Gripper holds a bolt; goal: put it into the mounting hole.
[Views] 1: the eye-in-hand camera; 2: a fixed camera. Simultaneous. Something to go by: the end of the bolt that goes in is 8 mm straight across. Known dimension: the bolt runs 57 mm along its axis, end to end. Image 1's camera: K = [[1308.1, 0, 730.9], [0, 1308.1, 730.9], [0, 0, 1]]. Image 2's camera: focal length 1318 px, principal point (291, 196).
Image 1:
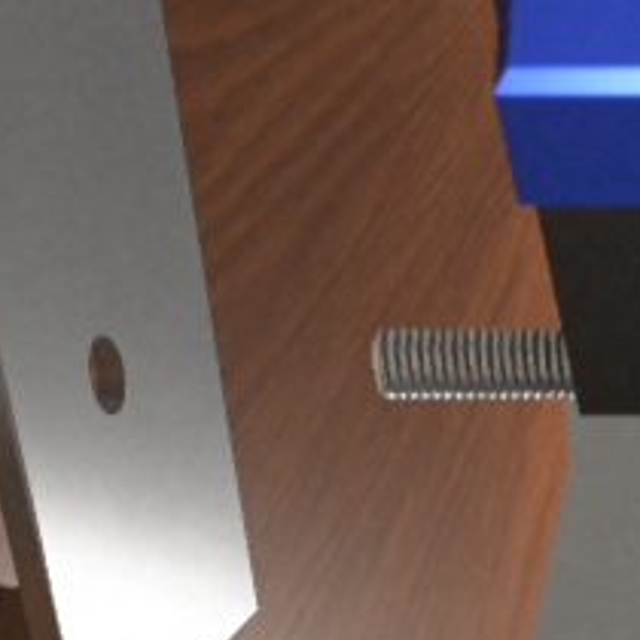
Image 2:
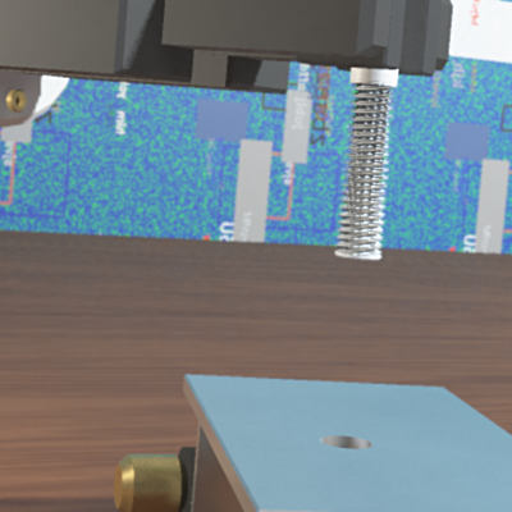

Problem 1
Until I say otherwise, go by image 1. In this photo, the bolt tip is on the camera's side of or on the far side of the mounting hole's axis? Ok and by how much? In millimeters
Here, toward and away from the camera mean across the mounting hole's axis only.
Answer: 1 mm to the camera's side
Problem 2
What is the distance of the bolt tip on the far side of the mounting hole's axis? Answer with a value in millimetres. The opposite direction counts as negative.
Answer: -1
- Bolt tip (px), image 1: (382, 363)
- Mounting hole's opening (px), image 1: (107, 375)
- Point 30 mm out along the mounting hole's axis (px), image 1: (371, 375)
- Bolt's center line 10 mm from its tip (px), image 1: (470, 363)
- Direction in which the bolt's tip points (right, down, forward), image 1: [-1.00, 0.00, 0.00]
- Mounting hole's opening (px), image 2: (346, 442)
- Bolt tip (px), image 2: (357, 256)
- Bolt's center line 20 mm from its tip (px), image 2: (368, 138)
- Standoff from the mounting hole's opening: 32 mm
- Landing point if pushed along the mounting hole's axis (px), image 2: (340, 439)
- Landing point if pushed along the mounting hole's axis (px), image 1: (102, 363)
